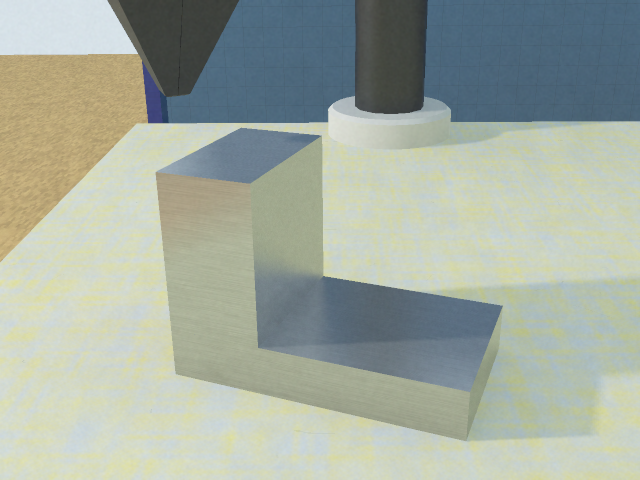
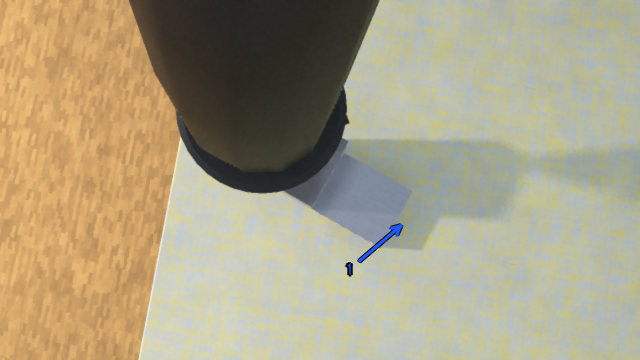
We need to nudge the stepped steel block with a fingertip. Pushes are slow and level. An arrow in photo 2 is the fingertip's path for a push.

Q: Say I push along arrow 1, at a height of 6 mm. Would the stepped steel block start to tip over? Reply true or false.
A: false
